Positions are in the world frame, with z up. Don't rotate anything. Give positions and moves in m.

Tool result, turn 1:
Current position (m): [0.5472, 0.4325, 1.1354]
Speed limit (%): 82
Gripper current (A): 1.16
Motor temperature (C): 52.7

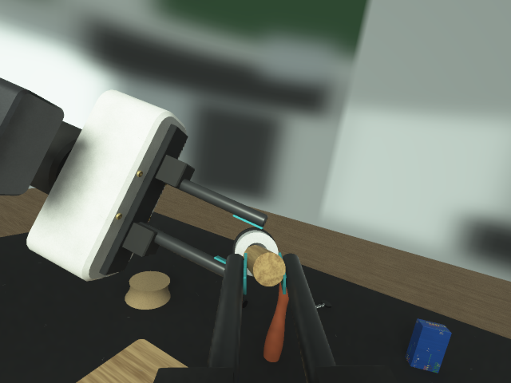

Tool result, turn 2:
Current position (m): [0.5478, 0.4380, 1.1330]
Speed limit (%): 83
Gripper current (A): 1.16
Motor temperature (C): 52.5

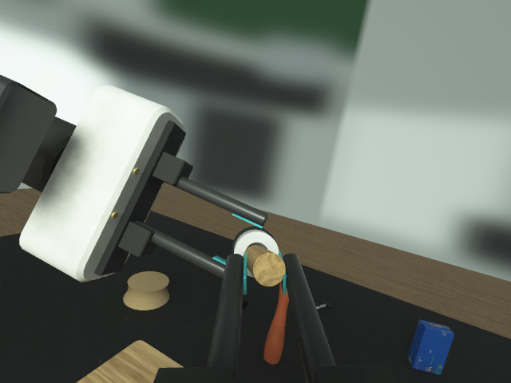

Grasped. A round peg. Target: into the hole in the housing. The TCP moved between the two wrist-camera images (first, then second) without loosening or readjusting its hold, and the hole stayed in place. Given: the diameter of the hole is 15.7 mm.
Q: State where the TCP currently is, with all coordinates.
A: [0.5478, 0.4380, 1.1330]
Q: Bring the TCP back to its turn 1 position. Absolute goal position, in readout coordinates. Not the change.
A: [0.5472, 0.4325, 1.1354]
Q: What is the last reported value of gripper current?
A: 1.16 A
